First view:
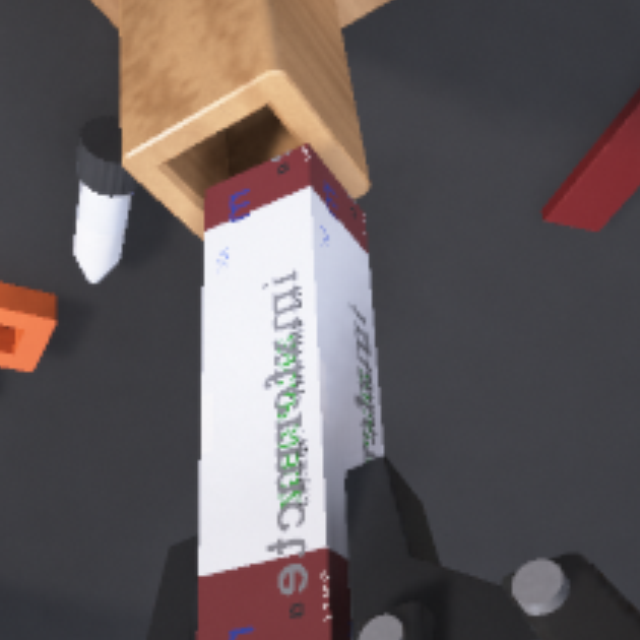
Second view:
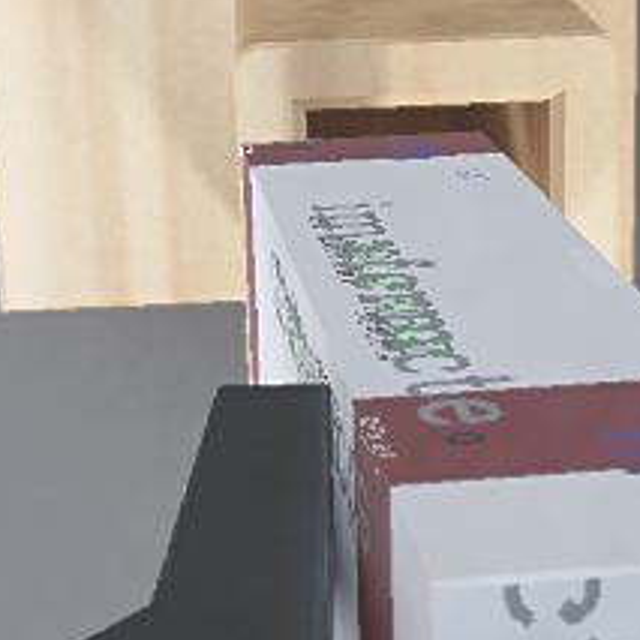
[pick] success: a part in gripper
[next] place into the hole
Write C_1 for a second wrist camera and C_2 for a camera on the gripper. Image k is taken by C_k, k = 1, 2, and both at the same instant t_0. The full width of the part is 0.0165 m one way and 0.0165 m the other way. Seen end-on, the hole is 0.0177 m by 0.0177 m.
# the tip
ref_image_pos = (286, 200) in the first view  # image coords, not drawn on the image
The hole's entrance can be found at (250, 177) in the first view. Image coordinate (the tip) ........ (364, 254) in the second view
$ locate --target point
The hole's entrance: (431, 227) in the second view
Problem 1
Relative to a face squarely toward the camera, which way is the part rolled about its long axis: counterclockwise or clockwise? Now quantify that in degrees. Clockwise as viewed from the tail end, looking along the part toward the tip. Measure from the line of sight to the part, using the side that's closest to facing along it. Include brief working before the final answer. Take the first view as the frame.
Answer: Across its tip, its midline runs from (238, 221) to (338, 178)
Square to the camera, that would run from (228, 202) to (344, 199)
So it's rolled about 30° counterclockwise
So: 30 degrees counterclockwise
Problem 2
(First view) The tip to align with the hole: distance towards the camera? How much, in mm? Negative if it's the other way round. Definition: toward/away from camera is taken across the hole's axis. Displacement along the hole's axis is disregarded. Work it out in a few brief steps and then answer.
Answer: The first view: tip at (286, 200), hole at (250, 177)
The second view: tip at (364, 254), hole at (431, 227)
Let g be the gap along the axis, d the offset away from the first view's camera, and s the offset to the right in the first view
s ≈ 4.8 mm
In the first view it looks 3.7 mm out along the axis: 0.7 g + 0.71 d - 0.02 s = 3.7
In the second view it looks 0.1 mm out along the axis: 0.25 g - 0.68 d - 0.69 s = 0.1
Solving: g = 7.7 mm, d = -2.2 mm
So: -2.2
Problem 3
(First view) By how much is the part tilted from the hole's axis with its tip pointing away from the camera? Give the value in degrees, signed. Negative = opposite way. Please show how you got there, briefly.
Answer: If it were straight, the part would be seen about 46° from end-on
It's seen about 49° from end-on
Its tail end leans 49 - 46 = 3° away from the camera, so its tip points towards the camera
So: -3
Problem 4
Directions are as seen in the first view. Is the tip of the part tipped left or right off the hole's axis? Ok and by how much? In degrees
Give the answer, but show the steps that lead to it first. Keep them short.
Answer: Tip at (286, 200)
50 mm back along its center line: (297, 529)
If it were straight, that would be at (328, 520)
The difference has a component of 31.5 px left
At about 8.52 px/mm, that's 31.5 / 8.52 = 3.7 mm
Its tail end leans asin(3.7 / 50) = 4° that way, so its tip points right
So: 4 degrees right
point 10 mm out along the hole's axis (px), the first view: (255, 228)
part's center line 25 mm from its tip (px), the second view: (423, 358)
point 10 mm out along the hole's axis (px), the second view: (444, 262)
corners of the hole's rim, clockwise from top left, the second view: (305, 112), (552, 102), (552, 338), (315, 349)
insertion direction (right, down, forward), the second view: [-0.06, -0.34, 0.94]
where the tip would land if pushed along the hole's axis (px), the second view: (358, 227)
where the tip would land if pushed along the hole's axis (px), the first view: (281, 161)
